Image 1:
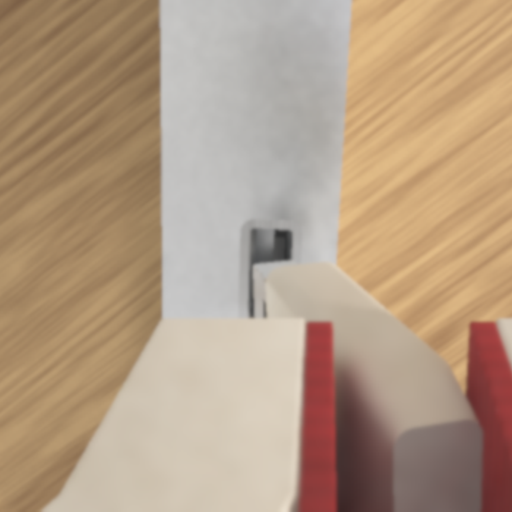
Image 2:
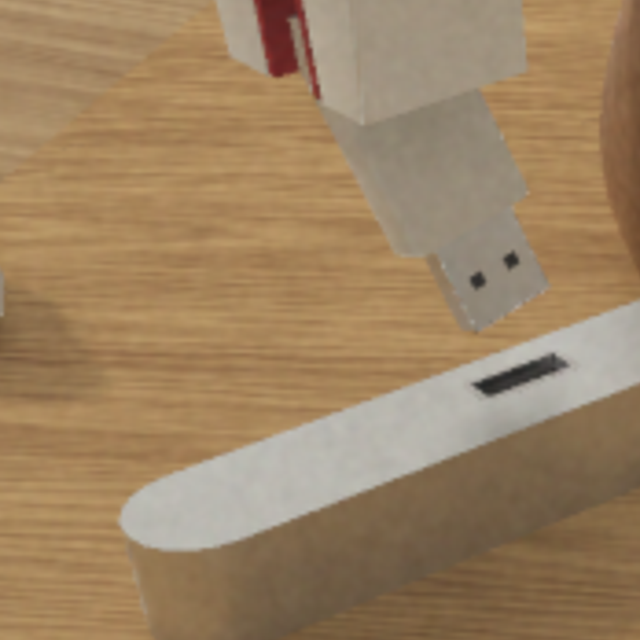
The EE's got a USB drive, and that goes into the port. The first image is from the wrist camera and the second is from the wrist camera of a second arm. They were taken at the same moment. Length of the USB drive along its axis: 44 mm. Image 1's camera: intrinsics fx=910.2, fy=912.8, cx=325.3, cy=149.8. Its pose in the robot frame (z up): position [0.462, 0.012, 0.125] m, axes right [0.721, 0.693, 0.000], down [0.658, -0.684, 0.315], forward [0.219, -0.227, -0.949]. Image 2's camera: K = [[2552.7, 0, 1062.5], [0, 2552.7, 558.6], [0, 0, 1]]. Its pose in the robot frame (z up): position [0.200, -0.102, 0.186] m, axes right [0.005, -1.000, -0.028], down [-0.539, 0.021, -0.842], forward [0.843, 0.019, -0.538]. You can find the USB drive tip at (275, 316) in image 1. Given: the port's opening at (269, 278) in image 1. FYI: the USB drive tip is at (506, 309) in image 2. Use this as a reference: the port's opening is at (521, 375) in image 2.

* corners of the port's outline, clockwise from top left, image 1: (250, 227), (293, 229), (288, 326), (247, 324)
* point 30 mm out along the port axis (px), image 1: (249, 437)
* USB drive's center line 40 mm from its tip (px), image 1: (417, 507)
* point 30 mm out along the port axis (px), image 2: (486, 160)
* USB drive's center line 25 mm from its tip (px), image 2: (417, 131)
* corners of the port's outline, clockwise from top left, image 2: (469, 384), (553, 353), (572, 365), (488, 397)
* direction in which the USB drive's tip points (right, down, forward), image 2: [0.35, 0.83, 0.43]
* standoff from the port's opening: 9 mm
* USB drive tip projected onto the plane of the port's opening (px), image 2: (516, 372)
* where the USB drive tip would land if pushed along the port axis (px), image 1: (279, 277)
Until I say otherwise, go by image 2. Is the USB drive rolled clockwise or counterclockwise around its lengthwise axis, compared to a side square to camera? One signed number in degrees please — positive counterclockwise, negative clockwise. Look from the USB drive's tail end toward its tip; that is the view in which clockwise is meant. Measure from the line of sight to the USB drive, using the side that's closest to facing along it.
+23
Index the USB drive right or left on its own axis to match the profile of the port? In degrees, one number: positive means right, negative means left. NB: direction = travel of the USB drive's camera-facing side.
-3
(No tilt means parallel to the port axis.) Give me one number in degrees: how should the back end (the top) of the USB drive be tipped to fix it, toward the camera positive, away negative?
+10°
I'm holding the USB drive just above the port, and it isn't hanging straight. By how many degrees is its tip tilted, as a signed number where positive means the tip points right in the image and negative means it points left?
17°
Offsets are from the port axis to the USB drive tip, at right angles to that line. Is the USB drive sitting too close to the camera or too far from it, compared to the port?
Too far
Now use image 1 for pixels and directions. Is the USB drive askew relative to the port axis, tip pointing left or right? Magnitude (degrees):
left, 15°
